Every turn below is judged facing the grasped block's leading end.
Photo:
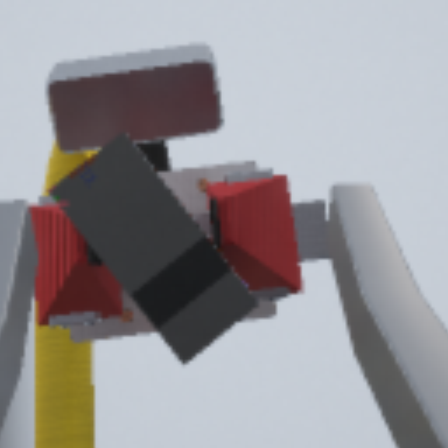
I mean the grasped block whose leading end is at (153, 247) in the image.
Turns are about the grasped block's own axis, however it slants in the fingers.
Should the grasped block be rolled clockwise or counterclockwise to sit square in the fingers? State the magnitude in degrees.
clockwise, 31°
